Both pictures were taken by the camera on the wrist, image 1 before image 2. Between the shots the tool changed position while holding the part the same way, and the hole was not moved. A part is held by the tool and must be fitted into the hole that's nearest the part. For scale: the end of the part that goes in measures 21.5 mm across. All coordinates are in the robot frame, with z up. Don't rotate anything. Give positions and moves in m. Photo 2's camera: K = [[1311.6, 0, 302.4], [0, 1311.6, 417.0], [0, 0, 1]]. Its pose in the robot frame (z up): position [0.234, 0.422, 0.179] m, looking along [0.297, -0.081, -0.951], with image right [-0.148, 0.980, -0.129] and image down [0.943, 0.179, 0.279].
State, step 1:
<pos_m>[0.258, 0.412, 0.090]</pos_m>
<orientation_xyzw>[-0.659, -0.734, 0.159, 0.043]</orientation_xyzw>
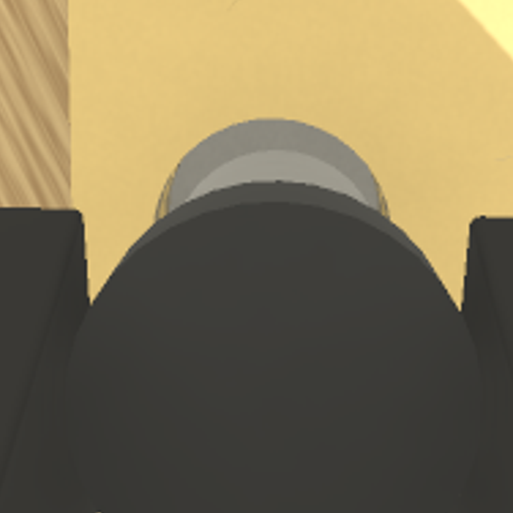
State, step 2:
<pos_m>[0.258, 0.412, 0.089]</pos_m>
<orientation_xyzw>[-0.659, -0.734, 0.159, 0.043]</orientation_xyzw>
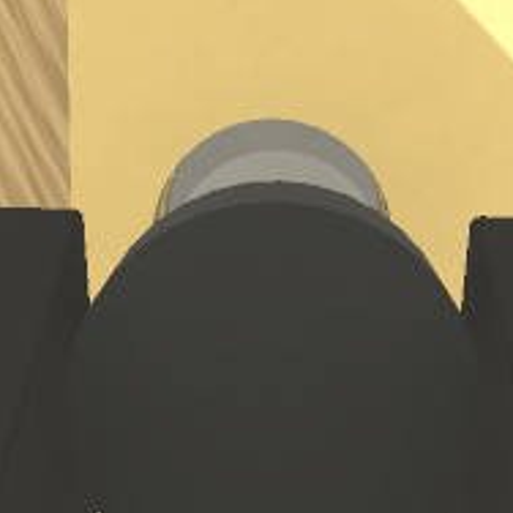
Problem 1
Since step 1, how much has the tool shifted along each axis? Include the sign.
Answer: [0.000, 0.000, -0.001]

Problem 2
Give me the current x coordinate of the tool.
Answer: 0.258 m
